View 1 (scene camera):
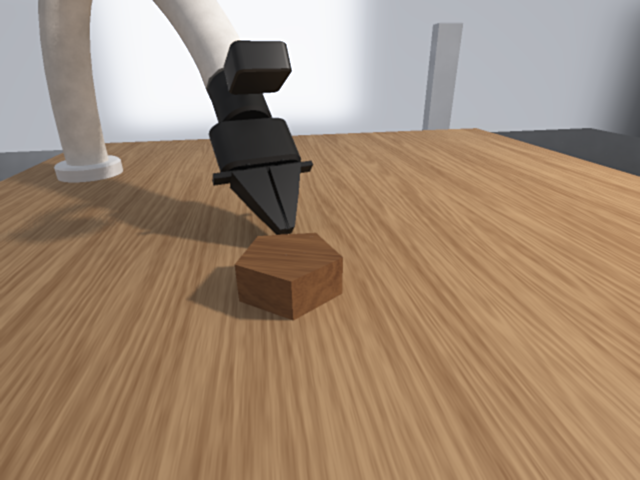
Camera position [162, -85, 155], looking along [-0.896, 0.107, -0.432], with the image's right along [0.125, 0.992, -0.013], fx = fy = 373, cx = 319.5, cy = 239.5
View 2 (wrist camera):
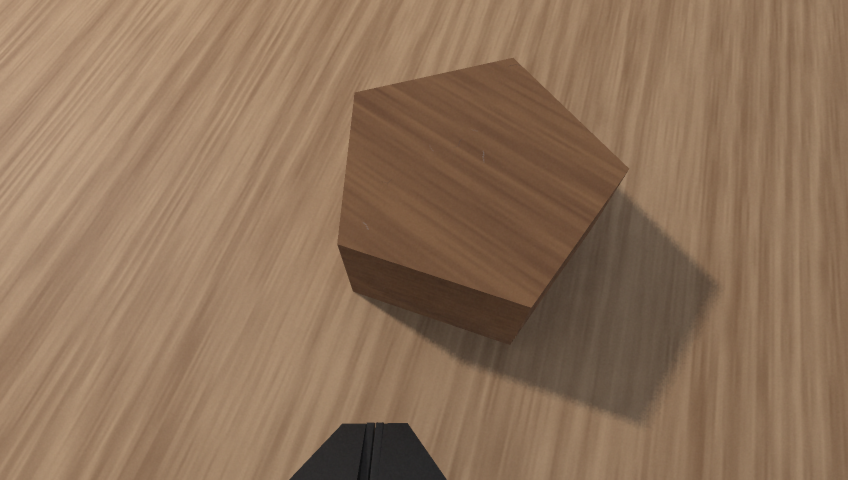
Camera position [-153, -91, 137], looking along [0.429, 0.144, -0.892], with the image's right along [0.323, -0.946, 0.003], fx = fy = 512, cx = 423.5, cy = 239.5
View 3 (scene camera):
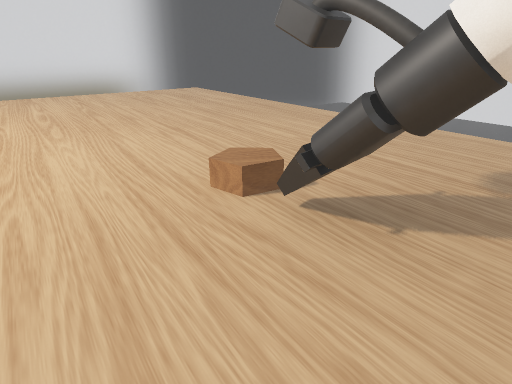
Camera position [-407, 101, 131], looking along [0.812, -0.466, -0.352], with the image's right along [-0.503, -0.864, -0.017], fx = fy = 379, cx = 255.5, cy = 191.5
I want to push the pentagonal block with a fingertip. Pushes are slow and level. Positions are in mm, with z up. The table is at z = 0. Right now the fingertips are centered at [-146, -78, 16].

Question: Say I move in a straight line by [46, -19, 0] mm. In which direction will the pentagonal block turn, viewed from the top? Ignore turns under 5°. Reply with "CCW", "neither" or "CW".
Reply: CCW

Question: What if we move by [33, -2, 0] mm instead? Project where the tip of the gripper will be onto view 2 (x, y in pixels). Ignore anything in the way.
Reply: [433, 313]

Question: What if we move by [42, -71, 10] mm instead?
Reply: [745, 357]

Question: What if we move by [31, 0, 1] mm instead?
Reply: [421, 316]
